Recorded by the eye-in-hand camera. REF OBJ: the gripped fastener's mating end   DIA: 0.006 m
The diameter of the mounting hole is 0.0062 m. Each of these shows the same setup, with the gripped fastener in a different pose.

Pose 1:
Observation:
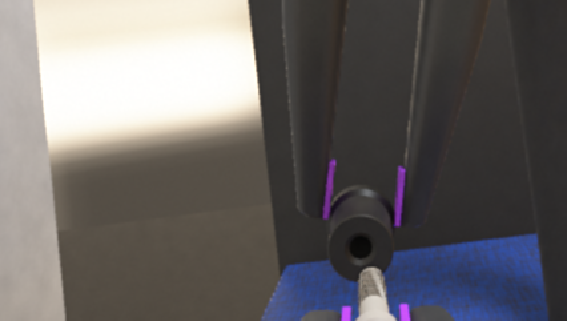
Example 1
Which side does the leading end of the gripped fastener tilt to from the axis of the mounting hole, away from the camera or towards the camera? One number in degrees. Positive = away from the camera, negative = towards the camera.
1
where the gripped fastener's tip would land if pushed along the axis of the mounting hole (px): (370, 243)

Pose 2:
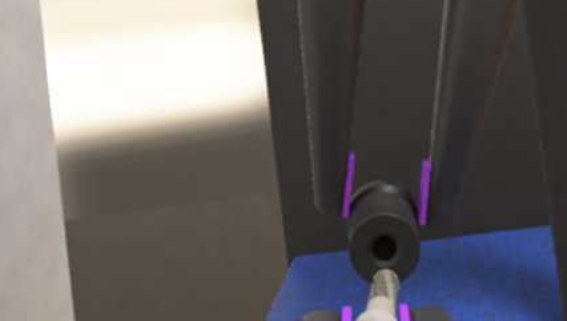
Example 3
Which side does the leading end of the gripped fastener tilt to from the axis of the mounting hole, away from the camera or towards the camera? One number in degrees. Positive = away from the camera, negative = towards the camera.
3
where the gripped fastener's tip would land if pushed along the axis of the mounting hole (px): (384, 262)

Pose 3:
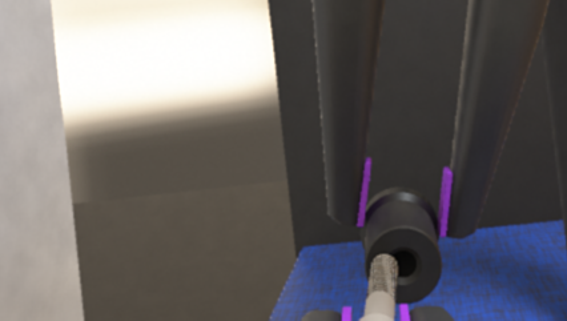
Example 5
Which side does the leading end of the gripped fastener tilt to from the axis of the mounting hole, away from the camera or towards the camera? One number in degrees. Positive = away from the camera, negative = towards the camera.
-4
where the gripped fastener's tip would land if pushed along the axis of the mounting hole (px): (384, 265)

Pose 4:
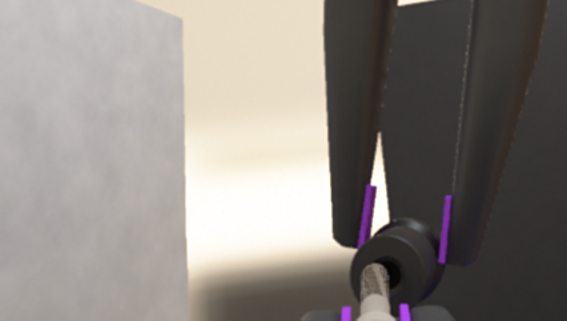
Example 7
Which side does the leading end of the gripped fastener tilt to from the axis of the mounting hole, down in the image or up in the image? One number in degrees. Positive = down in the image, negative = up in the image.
-12
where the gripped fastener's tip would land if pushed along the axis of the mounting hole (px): (375, 275)

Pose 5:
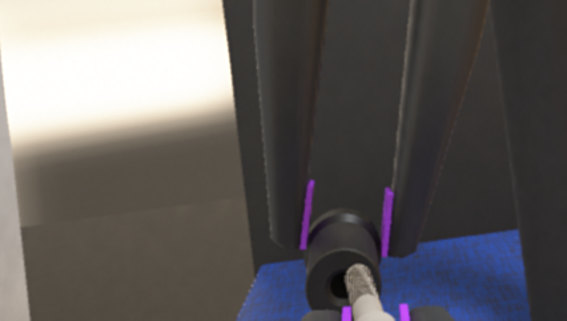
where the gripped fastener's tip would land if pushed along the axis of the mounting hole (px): (357, 270)

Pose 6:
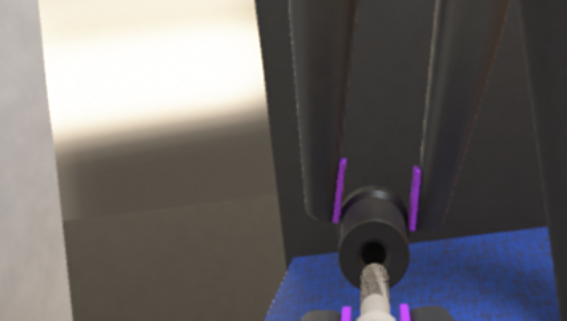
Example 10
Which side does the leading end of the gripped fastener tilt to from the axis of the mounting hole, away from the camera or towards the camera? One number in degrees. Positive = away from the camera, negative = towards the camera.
0
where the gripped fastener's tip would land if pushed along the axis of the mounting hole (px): (373, 256)

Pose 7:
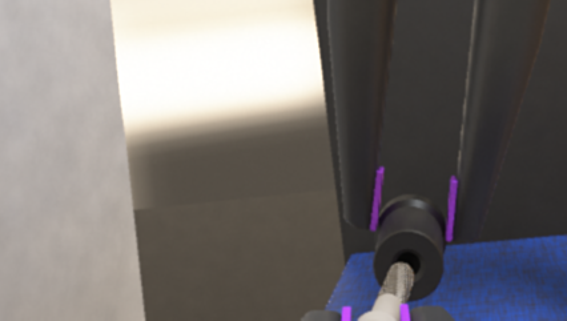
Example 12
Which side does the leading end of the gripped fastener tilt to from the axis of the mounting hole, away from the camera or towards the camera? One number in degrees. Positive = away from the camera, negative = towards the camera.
-1
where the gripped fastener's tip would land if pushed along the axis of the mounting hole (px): (403, 251)

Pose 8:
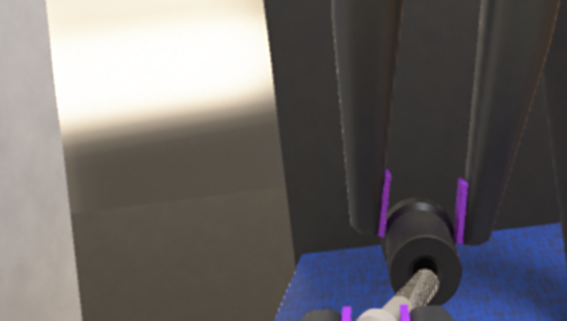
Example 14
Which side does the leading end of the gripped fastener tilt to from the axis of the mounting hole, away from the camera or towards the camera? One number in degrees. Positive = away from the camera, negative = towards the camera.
8
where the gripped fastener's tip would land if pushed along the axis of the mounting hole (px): (422, 263)
